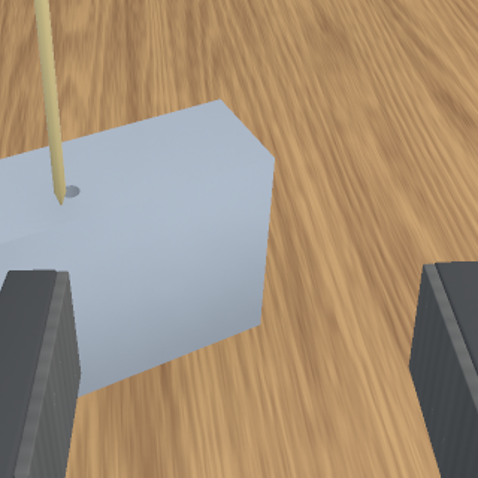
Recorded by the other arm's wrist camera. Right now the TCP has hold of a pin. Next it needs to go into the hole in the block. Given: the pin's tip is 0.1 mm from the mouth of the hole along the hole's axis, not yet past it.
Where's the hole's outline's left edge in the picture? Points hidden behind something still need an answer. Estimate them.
[60, 192]

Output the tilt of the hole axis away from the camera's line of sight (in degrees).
50

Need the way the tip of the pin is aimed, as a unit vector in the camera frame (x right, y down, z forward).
[-0.02, 0.83, 0.56]

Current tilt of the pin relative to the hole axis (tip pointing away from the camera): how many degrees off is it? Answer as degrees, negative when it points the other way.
0

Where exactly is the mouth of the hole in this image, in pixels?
[70, 191]

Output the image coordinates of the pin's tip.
[61, 205]

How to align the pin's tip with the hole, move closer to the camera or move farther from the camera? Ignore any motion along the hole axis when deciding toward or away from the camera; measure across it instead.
farther

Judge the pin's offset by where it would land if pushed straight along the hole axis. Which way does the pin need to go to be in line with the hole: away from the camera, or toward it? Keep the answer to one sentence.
It needs to go away from the camera.

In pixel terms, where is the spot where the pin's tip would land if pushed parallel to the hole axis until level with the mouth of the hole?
[61, 205]
